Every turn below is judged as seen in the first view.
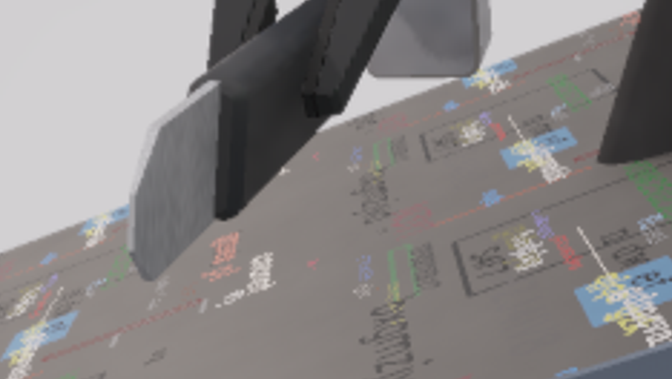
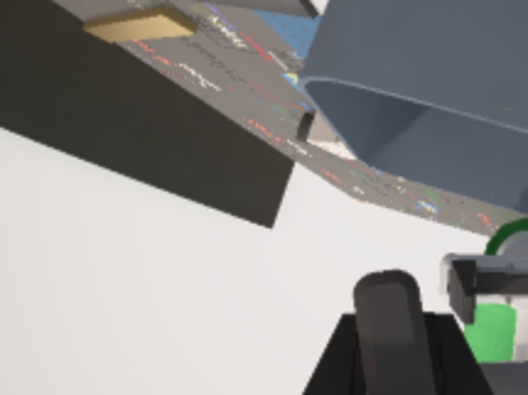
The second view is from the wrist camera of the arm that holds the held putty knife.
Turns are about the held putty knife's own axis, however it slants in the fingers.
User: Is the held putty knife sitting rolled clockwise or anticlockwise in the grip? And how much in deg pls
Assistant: clockwise, 8.5 degrees

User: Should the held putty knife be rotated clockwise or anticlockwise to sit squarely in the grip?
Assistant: anticlockwise

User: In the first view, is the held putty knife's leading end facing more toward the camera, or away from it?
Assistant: toward
